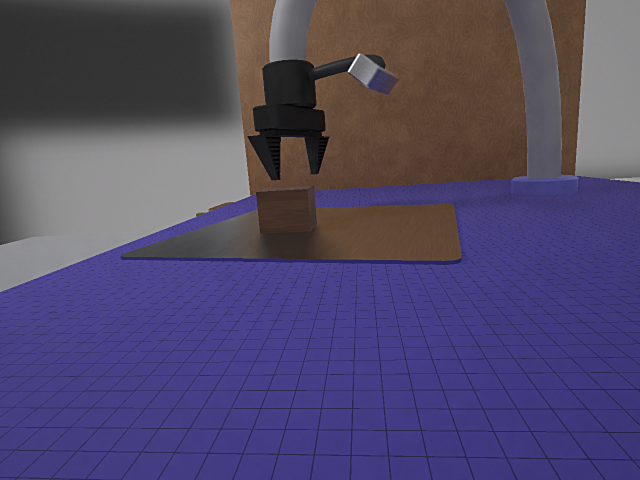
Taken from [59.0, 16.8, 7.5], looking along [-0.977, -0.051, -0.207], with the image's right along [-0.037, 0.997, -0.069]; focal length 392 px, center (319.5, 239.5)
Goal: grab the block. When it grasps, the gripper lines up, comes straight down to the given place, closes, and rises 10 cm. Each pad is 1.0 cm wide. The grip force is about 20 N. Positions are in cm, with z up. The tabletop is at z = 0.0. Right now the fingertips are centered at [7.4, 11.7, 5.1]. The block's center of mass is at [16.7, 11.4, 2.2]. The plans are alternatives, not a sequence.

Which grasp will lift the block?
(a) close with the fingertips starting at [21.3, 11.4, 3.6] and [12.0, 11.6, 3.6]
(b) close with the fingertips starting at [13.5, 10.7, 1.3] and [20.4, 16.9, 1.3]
(a)

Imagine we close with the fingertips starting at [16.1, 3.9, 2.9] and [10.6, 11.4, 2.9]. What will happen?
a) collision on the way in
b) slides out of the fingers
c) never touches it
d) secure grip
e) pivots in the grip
c

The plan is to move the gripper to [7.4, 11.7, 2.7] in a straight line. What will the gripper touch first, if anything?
Nothing

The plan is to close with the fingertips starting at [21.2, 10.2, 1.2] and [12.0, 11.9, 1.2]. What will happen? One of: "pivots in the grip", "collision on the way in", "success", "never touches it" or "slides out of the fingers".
success

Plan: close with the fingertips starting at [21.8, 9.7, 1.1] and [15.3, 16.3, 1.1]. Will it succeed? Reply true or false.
false

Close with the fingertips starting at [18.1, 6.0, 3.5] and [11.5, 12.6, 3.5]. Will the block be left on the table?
Yes
